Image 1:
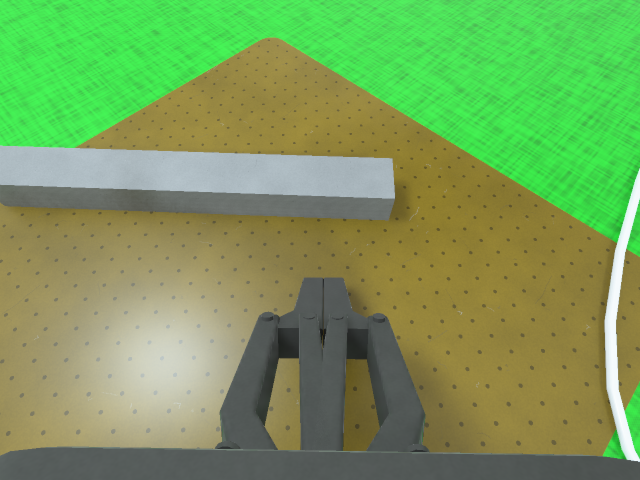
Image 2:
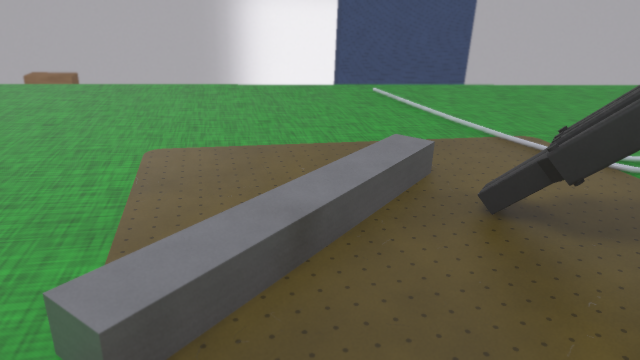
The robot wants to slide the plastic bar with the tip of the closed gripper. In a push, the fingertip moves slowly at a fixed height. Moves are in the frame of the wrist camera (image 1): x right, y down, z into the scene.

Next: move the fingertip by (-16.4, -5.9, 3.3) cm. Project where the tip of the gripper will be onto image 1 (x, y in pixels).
(41, 180)

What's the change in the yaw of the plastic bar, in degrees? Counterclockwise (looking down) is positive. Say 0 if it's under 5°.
-7
